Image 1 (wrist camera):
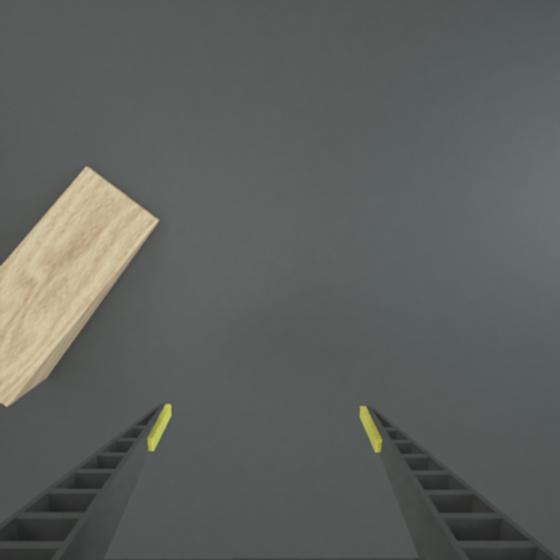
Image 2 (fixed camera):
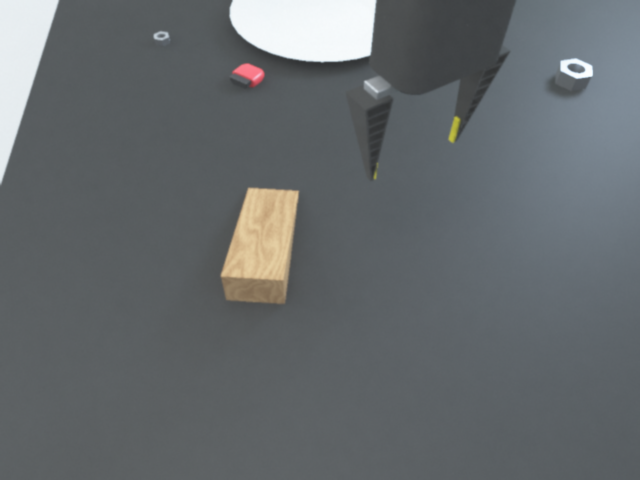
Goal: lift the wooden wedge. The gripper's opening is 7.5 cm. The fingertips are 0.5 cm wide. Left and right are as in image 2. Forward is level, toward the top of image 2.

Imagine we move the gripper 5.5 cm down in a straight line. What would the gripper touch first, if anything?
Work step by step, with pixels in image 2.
Path of the gripper's tip: [413, 158] to [403, 207]
Height above the table: 6.9 cm to 1.3 cm
Nothing is in the way.
Answer: Nothing
